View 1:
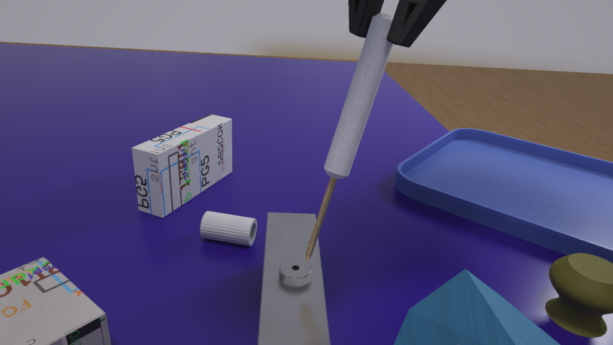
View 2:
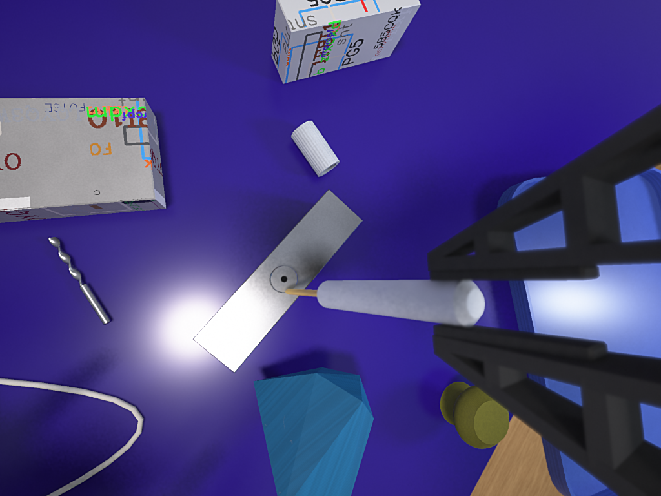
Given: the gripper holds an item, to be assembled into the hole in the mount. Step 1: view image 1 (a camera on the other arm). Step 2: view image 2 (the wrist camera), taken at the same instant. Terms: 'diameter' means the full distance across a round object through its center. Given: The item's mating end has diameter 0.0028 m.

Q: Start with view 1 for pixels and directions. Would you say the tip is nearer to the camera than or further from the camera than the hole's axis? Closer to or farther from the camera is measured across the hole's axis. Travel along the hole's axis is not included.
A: Nearer
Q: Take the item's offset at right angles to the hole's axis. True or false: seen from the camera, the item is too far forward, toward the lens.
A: True
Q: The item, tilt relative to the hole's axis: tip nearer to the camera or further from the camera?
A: Nearer
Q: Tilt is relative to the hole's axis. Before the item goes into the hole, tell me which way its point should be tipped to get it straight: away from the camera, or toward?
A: Away
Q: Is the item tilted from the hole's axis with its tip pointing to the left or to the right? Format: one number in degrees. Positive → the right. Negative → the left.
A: -13.2
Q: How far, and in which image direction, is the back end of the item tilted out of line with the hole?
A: 13.2° to the right
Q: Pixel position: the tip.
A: (306, 262)
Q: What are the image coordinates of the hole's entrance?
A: (295, 267)
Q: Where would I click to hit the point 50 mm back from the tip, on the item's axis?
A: (343, 149)
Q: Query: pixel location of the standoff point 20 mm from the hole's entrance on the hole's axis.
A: (298, 228)
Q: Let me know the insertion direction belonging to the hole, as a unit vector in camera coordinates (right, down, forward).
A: [-0.06, 0.91, 0.42]
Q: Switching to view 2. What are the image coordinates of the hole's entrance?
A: (284, 279)
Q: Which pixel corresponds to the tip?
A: (285, 291)
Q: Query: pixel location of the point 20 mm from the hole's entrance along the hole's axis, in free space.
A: (288, 278)
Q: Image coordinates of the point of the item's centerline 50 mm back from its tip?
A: (342, 295)
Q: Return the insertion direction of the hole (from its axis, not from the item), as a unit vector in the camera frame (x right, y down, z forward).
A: [-0.24, 0.11, 0.96]
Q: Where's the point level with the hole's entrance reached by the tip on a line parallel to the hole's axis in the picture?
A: (283, 291)
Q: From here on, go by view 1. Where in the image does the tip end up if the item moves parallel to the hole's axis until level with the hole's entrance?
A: (305, 274)
